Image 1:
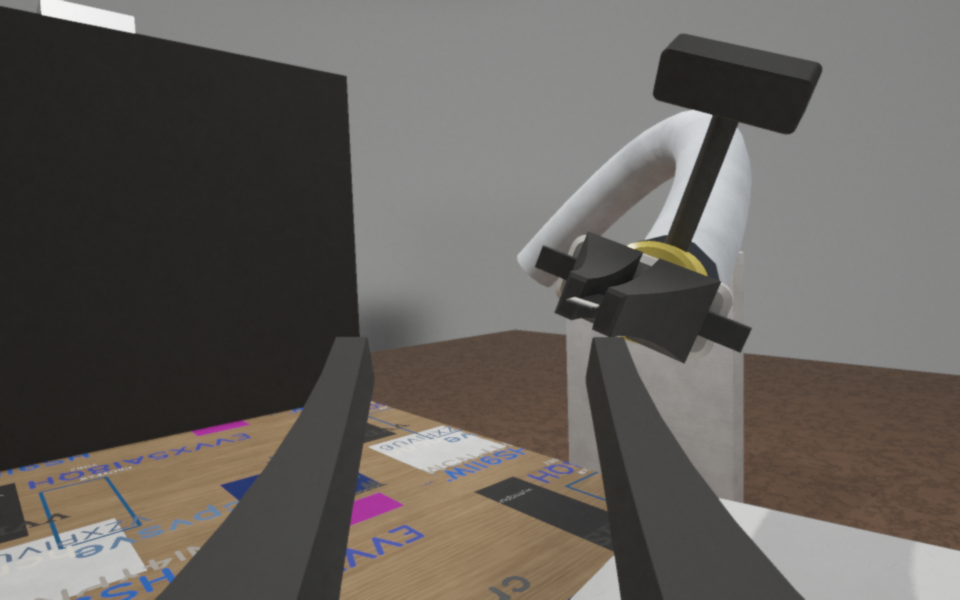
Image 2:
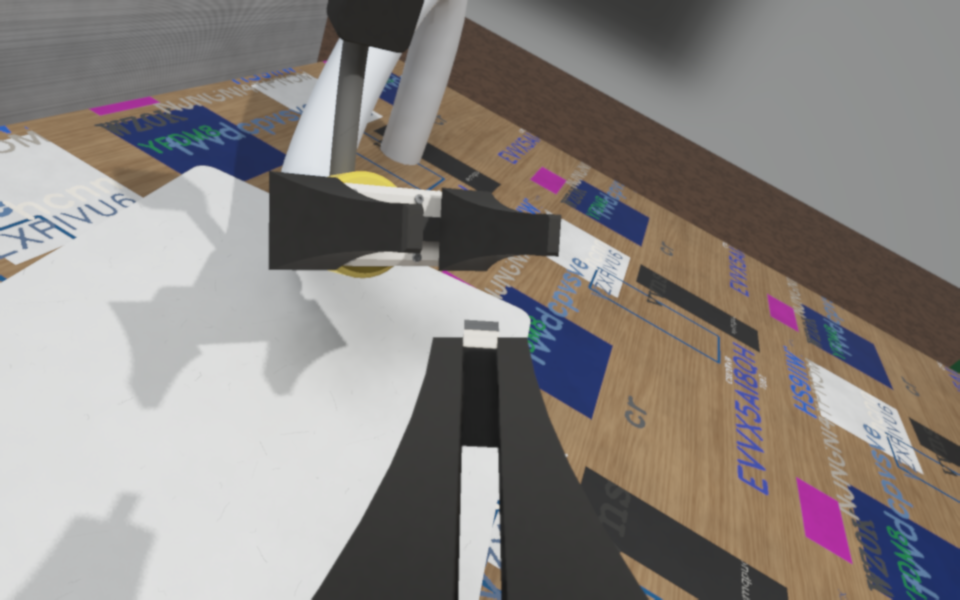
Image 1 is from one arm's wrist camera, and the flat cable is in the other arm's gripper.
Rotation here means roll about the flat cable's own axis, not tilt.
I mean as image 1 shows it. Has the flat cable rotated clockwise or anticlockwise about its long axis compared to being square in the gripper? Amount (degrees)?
5° anticlockwise

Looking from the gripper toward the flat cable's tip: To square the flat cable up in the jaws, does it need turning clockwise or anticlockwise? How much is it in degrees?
5° anticlockwise
